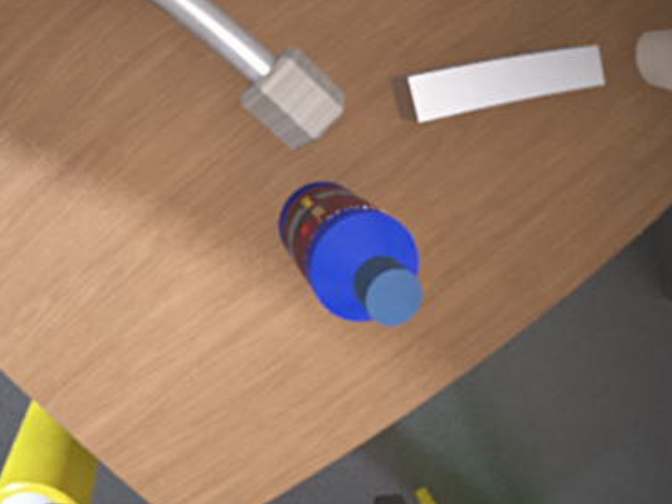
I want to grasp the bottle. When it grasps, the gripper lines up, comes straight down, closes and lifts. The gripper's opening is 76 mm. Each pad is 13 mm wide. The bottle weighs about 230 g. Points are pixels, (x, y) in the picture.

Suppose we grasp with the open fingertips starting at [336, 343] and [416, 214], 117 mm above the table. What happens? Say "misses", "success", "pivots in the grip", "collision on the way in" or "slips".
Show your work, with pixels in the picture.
Way in: clear.
The fingers overlap it by 21 mm from their tips.
Width at the pads: 27 mm
Once gripped, the pads press on it head-on.
Weight: about 230 g
Center of mass: [345, 247], 2 mm horizontally from the middle of where it's gripped
The pads can hold that.
Answer: success
